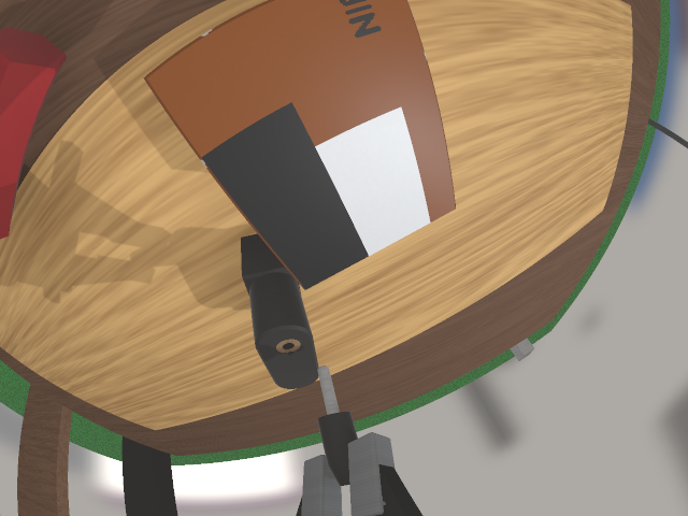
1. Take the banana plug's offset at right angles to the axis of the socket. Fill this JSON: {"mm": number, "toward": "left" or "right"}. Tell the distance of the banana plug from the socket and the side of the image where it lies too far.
{"mm": 9.6, "toward": "right"}
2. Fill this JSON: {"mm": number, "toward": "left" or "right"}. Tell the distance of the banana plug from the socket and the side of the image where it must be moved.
{"mm": 9.6, "toward": "left"}
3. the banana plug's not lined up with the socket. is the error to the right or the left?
to the right
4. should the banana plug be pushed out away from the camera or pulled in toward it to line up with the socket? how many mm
pulled in toward the camera, 5.0 mm
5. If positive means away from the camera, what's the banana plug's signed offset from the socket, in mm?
+5.0 mm
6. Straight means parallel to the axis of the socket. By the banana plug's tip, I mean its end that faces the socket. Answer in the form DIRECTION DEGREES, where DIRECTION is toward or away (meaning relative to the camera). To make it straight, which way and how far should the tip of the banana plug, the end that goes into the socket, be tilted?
away 4
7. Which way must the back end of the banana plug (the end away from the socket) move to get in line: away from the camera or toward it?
Toward it
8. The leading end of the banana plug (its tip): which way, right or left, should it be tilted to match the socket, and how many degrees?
Left, 4°
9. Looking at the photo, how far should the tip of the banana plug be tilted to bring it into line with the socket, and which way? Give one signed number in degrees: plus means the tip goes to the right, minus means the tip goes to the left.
-4°
